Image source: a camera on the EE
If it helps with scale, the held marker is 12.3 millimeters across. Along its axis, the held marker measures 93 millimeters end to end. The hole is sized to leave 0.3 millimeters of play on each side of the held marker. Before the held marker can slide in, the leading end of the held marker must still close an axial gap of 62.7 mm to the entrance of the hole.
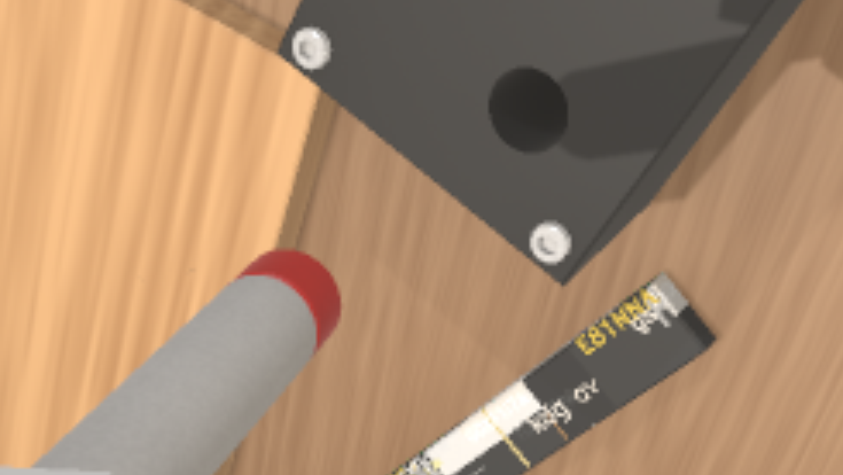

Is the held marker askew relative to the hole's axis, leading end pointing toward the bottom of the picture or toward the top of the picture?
down
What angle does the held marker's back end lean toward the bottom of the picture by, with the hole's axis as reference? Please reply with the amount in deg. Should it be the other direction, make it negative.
-2
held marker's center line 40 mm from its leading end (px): [141, 456]
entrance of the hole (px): [528, 110]
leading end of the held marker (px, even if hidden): [294, 296]
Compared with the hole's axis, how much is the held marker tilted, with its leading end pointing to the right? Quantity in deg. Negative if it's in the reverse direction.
-11
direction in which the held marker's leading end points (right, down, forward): [0.29, -0.48, 0.82]
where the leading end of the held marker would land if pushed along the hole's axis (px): [516, 137]
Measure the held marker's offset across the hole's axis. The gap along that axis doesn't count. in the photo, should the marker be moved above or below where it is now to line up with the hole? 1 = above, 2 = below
1
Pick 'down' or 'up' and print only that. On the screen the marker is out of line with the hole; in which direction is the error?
down
